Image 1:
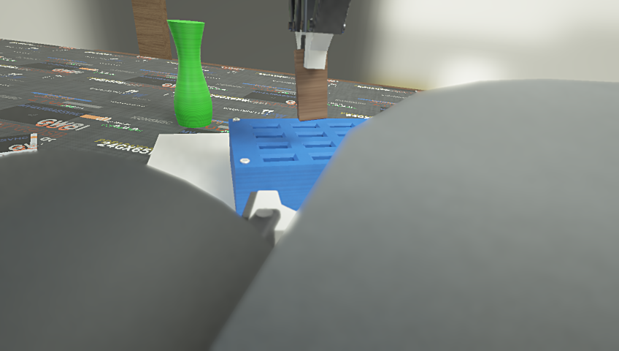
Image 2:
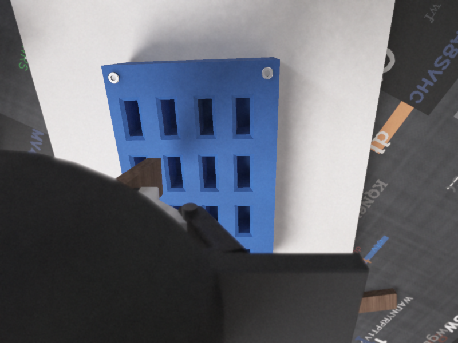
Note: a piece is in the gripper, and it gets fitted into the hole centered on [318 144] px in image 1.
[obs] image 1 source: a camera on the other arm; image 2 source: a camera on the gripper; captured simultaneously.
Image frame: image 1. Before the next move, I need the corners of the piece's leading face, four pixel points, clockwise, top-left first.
(298, 118), (323, 116), (325, 118), (300, 121)
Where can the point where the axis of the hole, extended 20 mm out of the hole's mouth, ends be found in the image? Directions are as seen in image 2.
(164, 190)
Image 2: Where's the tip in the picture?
(156, 175)
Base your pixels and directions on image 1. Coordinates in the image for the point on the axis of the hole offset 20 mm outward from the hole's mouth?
(321, 114)
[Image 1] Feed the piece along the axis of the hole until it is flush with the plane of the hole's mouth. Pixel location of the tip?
(309, 146)
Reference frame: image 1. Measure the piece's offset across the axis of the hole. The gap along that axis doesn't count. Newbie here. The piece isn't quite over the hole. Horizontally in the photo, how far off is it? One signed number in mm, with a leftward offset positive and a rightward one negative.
+5.5 mm
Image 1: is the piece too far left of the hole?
yes
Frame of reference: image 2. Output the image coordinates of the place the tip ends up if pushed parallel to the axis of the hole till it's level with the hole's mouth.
(166, 161)
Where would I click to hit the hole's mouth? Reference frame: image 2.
(174, 173)
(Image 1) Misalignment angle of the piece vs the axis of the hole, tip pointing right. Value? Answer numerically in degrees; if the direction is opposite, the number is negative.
6
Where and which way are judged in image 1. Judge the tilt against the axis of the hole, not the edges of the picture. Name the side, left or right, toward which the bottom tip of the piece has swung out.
right
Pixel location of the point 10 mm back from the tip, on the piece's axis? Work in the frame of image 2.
(148, 182)
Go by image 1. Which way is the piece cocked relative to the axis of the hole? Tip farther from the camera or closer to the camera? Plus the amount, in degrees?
4 degrees farther
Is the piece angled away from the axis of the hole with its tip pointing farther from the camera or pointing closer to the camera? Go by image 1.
farther
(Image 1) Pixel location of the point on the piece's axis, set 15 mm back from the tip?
(311, 94)
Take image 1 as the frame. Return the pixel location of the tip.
(312, 118)
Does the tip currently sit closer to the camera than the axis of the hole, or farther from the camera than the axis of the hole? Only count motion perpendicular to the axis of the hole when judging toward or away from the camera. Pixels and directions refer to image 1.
closer
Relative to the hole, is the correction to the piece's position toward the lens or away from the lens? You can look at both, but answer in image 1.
Away from the lens
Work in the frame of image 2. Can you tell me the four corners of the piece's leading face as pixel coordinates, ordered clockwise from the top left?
(150, 158), (160, 159), (161, 192), (152, 191)
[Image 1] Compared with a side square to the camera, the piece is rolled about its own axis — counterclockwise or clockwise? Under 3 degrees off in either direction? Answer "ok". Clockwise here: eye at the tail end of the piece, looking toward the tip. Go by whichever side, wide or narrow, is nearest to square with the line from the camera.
counterclockwise
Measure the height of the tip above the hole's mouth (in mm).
18.3
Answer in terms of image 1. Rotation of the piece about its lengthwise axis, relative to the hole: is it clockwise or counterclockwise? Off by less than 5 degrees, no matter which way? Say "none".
none
